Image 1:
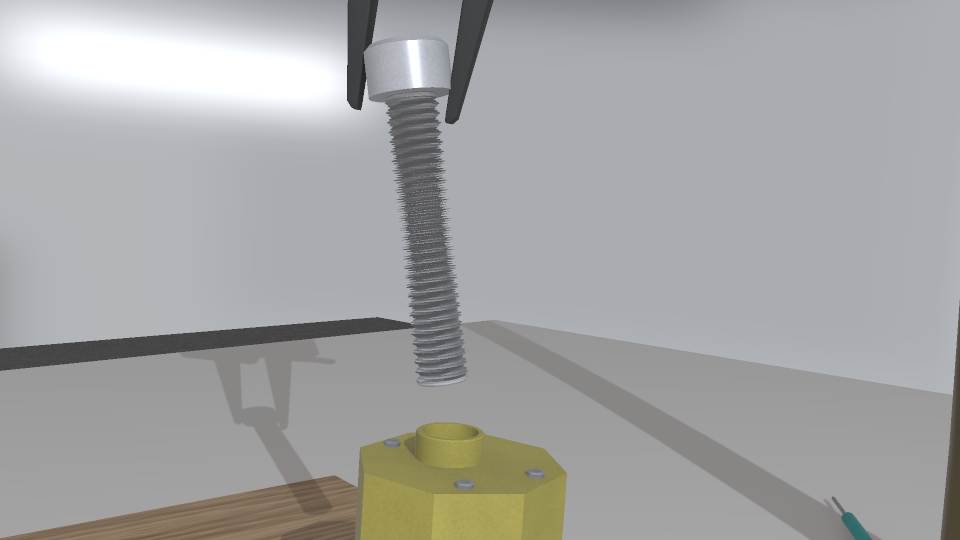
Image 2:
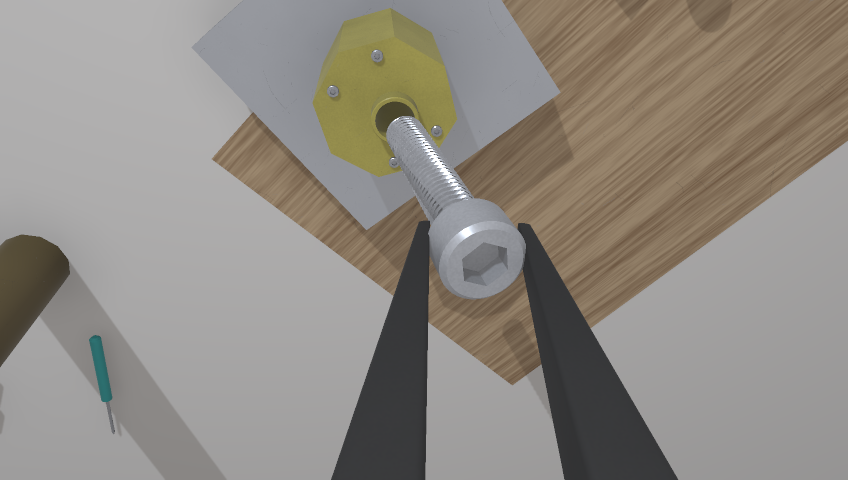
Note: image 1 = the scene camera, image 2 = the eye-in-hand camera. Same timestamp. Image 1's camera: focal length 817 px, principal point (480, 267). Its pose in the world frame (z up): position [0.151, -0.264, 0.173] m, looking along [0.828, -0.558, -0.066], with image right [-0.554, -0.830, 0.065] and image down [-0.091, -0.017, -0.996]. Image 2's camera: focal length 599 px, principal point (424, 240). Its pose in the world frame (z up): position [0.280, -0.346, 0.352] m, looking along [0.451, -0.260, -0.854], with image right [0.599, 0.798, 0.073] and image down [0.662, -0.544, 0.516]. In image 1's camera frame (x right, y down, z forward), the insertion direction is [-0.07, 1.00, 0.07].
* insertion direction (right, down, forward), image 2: [-0.07, -0.52, 0.85]
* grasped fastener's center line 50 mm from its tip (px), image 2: (436, 185)
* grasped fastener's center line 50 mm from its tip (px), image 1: (424, 214)
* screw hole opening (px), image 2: (395, 121)
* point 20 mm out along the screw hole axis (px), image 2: (396, 138)
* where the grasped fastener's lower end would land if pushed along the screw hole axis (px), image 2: (403, 121)
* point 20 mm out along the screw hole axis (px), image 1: (454, 365)

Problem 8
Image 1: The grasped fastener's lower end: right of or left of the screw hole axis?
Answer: left

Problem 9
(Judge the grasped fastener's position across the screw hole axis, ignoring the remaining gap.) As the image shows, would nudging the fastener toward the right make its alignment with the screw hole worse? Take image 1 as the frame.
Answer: No
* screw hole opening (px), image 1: (450, 431)
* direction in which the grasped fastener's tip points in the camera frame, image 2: [-0.24, -0.50, 0.83]
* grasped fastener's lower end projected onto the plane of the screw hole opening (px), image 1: (439, 430)

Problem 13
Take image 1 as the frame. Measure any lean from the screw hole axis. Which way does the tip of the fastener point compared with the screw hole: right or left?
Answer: Right
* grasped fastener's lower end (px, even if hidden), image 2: (404, 133)
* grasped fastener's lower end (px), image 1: (442, 381)

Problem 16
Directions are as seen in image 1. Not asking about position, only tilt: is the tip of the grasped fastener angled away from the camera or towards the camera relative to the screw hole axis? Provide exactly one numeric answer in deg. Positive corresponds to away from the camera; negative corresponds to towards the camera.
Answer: -1
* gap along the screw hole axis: 14.8 mm

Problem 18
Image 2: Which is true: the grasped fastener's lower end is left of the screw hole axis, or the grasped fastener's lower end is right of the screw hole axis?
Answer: right
